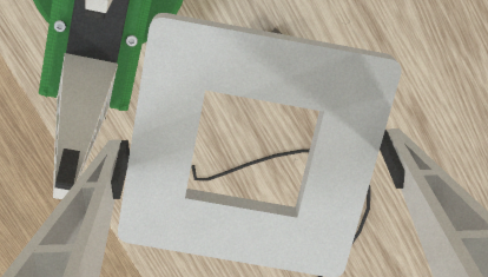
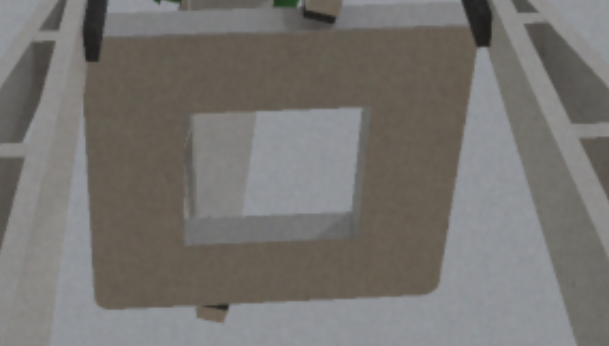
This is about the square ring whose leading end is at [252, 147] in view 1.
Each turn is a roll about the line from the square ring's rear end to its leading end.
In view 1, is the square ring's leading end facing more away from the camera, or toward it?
Away

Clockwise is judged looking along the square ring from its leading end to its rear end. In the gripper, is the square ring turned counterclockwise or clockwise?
Counterclockwise

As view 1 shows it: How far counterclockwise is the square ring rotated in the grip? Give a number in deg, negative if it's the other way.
-13

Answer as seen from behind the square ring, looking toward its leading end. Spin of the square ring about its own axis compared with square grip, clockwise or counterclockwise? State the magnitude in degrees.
Clockwise, 13°
